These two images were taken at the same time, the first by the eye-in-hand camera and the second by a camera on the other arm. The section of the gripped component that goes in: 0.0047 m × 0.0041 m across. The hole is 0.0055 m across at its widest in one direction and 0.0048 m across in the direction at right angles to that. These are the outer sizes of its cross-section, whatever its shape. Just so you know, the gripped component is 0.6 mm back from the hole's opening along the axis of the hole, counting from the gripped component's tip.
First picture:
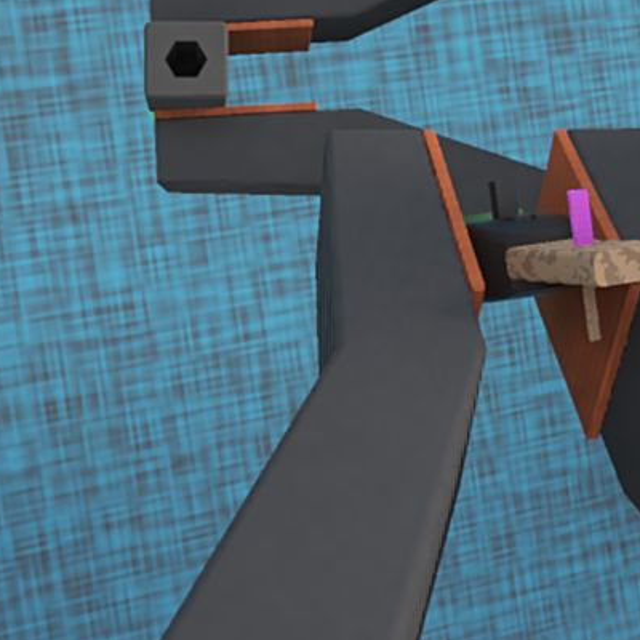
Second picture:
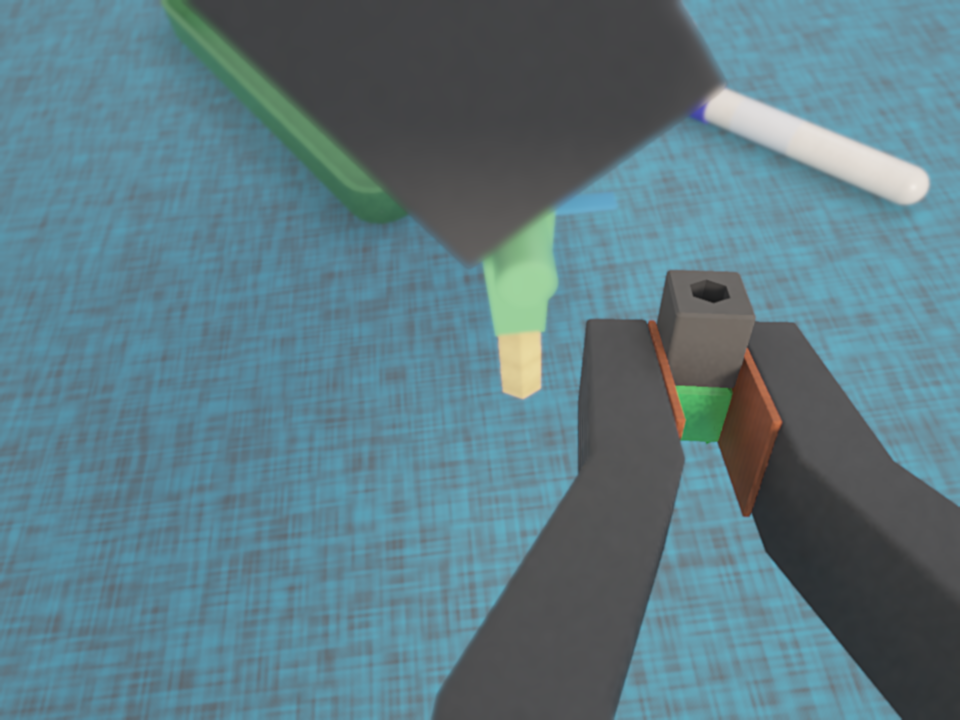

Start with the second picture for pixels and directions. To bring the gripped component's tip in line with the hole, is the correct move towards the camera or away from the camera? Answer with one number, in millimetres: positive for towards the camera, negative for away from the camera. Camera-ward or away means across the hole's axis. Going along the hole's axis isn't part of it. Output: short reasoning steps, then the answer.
Leading end at (520, 382), hole at (709, 291)
Gap along the axis ≈ 0.6 mm
Pushed straight in, it lands at (520, 385)
Its miss has a component of 120.1 px towards the camera
Scale that way ≈ 5.09 px/mm
Offset = 120.1 / 5.09 = 23.6 mm
=> -23.6
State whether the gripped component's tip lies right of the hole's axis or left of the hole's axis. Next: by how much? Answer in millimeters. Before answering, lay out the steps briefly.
Leading end at (520, 382), hole at (709, 291)
Gap along the axis ≈ 0.6 mm
Pushed straight in, it lands at (520, 385)
Its miss has a component of 171.0 px left
Scale that way ≈ 8.5 px/mm
Offset = 171.0 / 8.5 = 20.1 mm
=> left, 20.1 mm
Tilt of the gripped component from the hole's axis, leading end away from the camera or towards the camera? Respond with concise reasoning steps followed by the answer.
If it were straight, the gripped component would be seen about 48° from end-on
It's seen about 37° from end-on
Its back end leans 48 - 37 = 11° towards the camera, so its leading end points away from the camera
=> away
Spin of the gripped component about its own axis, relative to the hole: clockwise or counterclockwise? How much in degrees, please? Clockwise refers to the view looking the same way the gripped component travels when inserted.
counterclockwise, 7 degrees
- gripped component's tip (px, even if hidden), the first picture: (345, 247)
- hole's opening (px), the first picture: (186, 59)
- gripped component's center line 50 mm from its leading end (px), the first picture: (544, 258)
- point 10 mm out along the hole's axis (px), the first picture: (185, 42)
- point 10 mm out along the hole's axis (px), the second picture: (726, 222)
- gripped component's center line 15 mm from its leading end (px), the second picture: (516, 285)
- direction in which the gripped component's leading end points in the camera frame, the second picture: [0.07, 0.62, 0.78]
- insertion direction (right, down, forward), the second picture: [0.01, 0.76, 0.65]
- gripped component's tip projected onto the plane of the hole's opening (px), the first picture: (344, 247)
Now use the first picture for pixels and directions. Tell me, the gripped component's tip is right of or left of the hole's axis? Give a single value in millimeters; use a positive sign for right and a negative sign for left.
19.9
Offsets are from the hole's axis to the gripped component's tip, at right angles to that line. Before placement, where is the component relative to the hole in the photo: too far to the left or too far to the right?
It's too far to the right.
